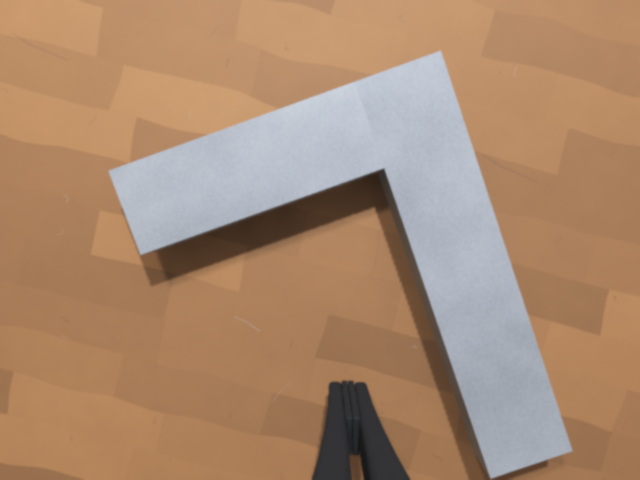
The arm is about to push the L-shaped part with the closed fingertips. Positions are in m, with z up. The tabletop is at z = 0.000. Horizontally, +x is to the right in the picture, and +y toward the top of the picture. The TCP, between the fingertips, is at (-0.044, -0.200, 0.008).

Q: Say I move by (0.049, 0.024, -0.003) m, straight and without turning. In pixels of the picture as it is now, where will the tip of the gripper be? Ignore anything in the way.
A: (489, 324)

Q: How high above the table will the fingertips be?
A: 0.006 m

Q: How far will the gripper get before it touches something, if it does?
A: About 0.030 m

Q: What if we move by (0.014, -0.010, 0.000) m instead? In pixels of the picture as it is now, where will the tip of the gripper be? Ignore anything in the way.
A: (387, 425)
